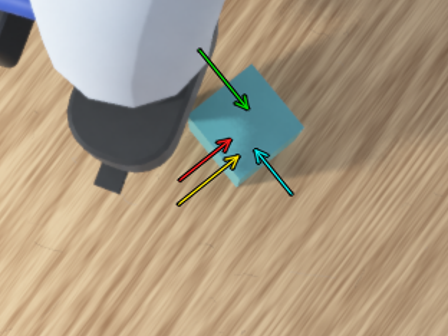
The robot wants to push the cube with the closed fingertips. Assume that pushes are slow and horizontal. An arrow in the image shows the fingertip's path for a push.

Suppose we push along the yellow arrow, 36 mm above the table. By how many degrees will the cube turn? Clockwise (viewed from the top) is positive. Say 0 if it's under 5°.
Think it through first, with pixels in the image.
The push goes from (178, 204) to (237, 156).
In the image, it goes mostly right.
The center of mass is at (243, 128).
The push's line passes below the center of mass.
Pushing right, below the center of mass, turns it counterclockwise.
Answer: -15
